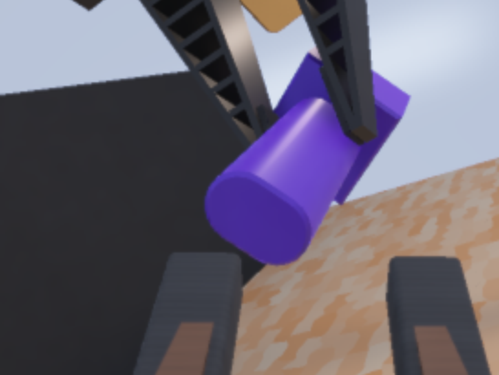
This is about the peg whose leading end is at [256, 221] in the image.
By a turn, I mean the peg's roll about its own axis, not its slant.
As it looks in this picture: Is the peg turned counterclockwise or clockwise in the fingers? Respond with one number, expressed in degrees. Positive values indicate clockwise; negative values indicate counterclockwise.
-26
